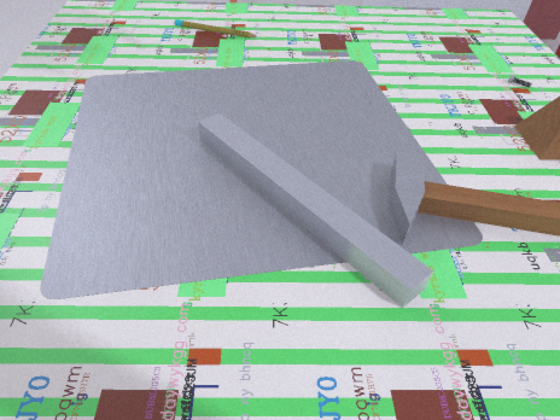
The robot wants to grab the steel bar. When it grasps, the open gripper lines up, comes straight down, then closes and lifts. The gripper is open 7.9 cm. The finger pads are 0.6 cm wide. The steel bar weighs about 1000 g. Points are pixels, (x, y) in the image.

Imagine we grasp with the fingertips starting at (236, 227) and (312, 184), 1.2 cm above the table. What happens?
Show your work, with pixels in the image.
Way in: clear.
The fingers overlap it by 0.9 cm from their tips.
Width at the pads: 2.4 cm
Once gripped, the pads press on it head-on.
Weight: about 1000 g
Center of mass: (295, 193), 0.1 cm horizontally from the middle of where it's gripped
The pads can hold that.
Answer: It's held firmly, and lifts cleanly.
